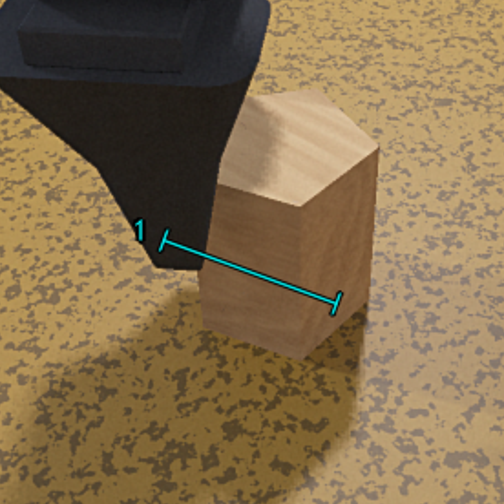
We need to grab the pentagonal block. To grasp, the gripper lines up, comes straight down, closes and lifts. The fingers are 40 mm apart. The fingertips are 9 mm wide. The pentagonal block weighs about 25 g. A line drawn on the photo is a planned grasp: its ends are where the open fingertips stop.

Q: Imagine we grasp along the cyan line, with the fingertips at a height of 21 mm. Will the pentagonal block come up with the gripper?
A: Yes.
